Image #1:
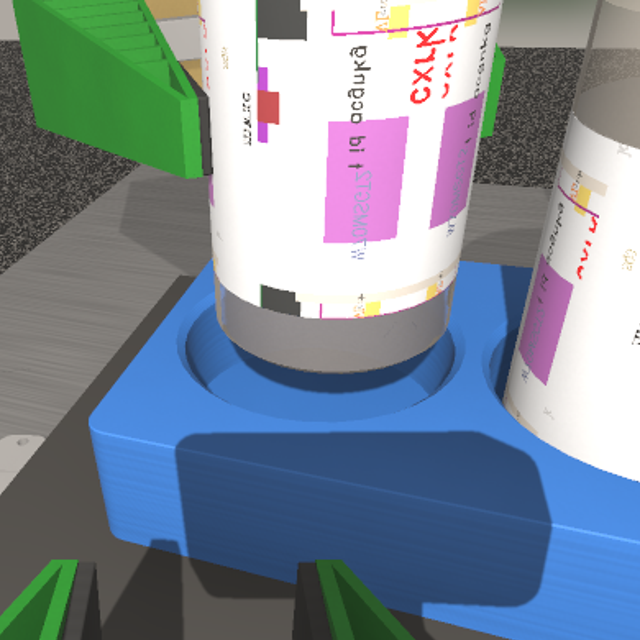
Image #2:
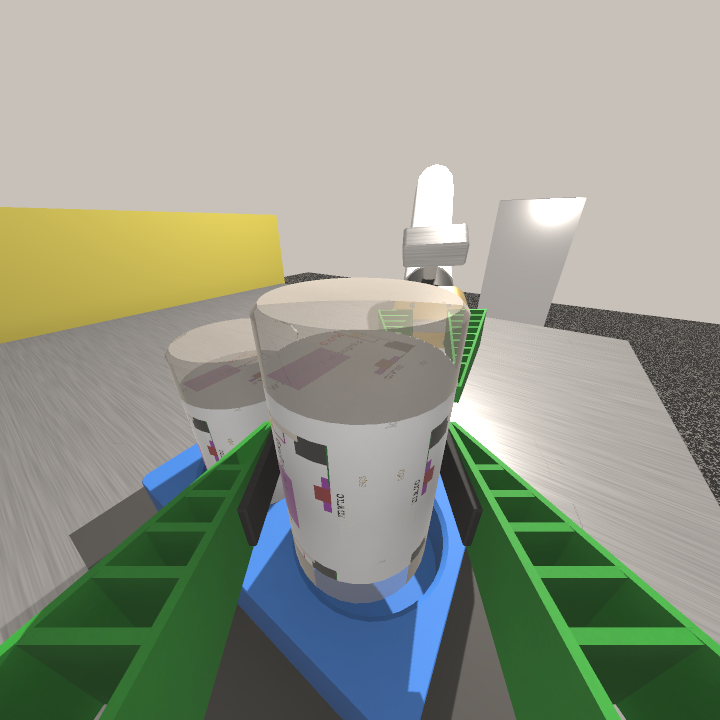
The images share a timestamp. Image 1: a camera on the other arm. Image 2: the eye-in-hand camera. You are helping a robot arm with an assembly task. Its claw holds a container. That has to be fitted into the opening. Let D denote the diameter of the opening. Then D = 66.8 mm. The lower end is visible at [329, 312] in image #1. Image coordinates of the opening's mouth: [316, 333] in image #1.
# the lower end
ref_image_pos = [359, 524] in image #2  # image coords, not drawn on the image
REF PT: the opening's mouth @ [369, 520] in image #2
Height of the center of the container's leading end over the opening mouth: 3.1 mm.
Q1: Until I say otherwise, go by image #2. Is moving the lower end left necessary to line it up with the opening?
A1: no
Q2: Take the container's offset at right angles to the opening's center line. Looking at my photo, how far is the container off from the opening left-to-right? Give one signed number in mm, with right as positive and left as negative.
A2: -4.4 mm
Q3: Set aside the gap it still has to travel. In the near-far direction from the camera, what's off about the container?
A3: It's too near the camera.
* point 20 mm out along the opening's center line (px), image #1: [319, 260]
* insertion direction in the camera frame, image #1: [0.07, 0.80, 0.60]
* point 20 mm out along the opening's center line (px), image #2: [370, 492]
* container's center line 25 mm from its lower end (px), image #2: [359, 487]
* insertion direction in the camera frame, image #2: [0.00, 0.89, 0.46]
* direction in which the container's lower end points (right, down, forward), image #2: [0.00, 0.89, 0.46]
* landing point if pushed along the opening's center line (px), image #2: [359, 528]
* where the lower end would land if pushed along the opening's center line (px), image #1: [329, 323]
